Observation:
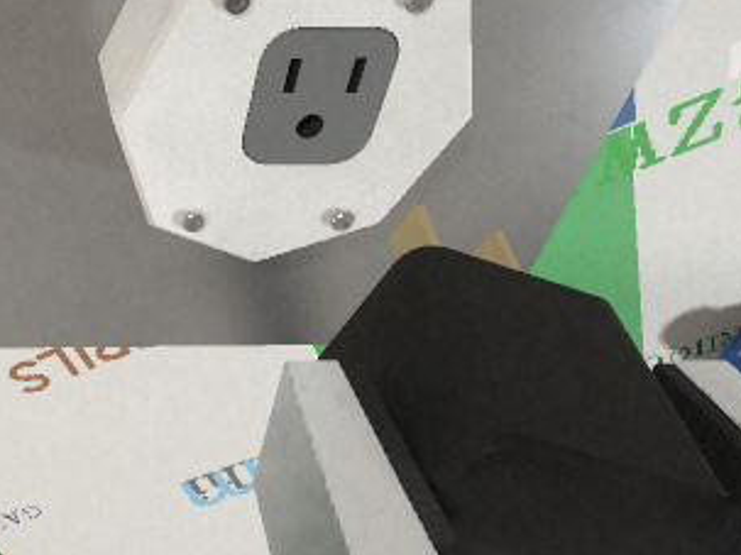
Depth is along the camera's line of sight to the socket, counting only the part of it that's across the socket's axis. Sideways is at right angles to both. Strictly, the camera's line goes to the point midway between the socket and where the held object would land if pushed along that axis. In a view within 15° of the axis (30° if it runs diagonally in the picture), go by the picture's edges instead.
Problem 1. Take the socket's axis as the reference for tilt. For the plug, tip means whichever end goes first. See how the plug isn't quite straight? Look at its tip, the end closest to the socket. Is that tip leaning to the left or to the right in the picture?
Right

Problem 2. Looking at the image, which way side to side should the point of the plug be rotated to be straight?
Left

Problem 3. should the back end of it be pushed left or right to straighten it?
right

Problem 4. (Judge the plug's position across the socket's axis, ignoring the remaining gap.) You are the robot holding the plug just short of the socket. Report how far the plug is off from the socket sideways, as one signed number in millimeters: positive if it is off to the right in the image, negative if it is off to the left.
+1.0 mm

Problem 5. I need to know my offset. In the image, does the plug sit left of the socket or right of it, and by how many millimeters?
Right of it, 1.0 mm

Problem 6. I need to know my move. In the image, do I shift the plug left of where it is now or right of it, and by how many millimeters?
Left of it, 1.0 mm

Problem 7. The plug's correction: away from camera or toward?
Away from the camera.

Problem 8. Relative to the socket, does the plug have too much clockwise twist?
Yes.

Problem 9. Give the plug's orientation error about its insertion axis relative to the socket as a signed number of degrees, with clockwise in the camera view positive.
16°

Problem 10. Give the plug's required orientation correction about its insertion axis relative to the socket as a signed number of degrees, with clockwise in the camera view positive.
-16°
